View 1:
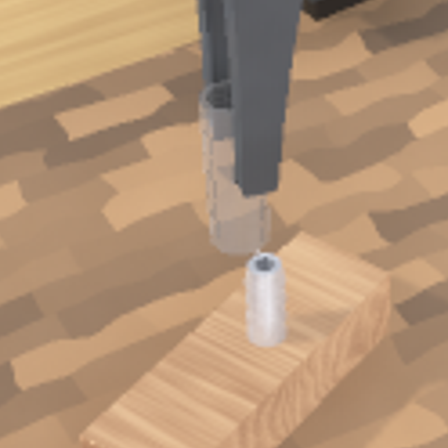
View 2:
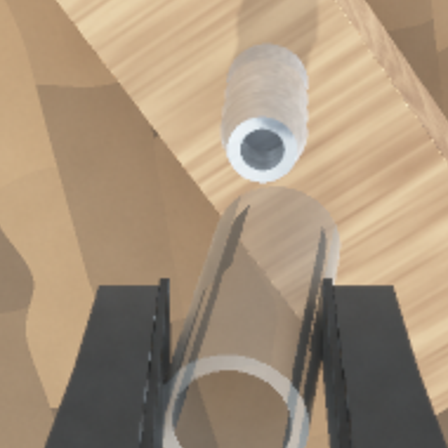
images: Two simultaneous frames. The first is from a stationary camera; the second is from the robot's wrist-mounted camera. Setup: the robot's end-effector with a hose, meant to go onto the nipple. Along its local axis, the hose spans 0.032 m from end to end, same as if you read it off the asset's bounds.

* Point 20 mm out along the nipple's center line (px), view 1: (261, 186)
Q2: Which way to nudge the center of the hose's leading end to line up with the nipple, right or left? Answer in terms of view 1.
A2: Right
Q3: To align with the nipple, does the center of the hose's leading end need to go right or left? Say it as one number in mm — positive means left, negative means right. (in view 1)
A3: -4
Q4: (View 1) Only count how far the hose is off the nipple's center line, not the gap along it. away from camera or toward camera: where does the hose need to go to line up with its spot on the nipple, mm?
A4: away from camera, 3 mm
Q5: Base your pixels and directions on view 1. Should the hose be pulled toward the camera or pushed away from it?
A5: pushed
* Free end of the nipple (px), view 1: (264, 264)
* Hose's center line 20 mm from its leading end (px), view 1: (234, 151)
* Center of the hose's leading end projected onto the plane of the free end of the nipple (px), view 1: (242, 275)
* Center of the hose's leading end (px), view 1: (240, 238)
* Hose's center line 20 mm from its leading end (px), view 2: (251, 346)
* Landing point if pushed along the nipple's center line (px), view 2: (279, 200)
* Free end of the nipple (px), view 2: (262, 149)
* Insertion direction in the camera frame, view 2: [0.04, -0.44, 0.90]
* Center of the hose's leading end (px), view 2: (277, 243)
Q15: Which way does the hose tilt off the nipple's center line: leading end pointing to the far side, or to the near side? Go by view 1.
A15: Near side
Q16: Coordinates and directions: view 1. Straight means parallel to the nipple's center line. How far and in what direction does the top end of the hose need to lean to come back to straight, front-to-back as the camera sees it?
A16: 5° toward the camera
